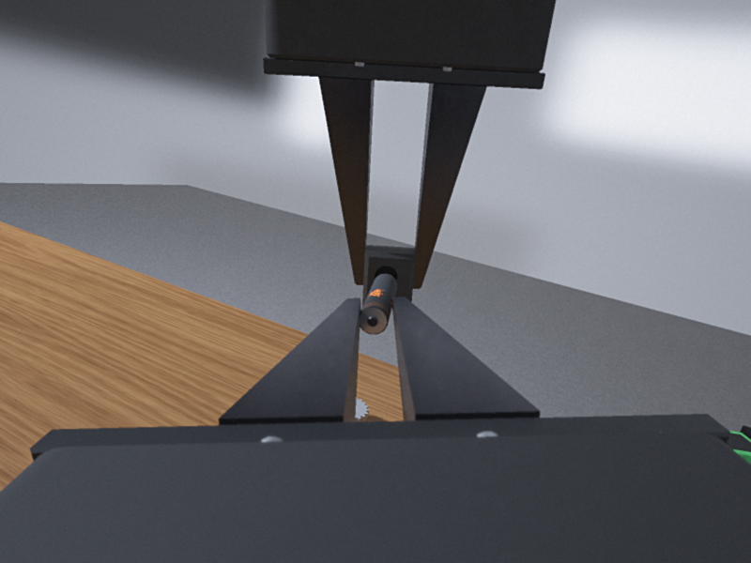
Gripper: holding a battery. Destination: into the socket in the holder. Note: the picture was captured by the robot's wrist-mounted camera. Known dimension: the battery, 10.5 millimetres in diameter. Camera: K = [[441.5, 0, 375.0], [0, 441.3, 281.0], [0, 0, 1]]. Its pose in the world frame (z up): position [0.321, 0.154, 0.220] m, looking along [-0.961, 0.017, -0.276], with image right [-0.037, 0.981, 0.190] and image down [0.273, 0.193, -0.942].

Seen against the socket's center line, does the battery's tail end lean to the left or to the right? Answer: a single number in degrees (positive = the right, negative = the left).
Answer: -5

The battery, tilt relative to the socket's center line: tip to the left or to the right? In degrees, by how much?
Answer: Right, 5 degrees

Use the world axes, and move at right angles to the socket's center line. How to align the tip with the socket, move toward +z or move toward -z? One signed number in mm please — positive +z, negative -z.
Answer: -1

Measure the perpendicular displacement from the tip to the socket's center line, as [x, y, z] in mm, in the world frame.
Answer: [0.0, 0.3, -1.4]

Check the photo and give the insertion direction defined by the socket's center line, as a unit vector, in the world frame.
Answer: [-1.00, 0.00, 0.00]

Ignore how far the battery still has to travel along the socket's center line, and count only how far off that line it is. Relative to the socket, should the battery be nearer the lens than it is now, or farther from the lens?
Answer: Farther
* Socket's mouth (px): [386, 277]
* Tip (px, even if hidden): [385, 285]
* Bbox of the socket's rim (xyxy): [374, 265, 397, 288]
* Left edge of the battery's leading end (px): [374, 284]
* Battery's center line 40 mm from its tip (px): [374, 316]
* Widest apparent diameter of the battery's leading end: 23 px
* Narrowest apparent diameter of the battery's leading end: 22 px
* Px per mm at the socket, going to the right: 2.1
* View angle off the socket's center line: 15 degrees
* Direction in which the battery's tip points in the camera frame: [0.12, -0.27, 0.96]
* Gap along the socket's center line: 18 mm
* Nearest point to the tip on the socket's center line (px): [385, 288]
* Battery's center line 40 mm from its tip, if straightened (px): [383, 317]
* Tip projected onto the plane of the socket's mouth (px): [386, 274]
